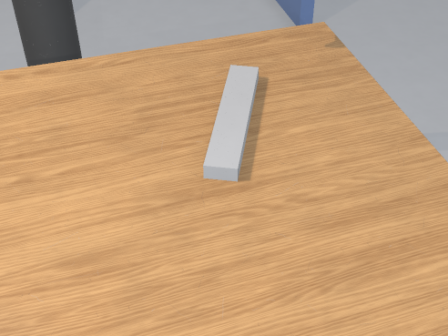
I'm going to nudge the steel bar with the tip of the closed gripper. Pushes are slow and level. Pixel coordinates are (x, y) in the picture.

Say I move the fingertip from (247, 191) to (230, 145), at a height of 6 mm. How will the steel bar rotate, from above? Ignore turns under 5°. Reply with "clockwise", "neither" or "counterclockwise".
clockwise
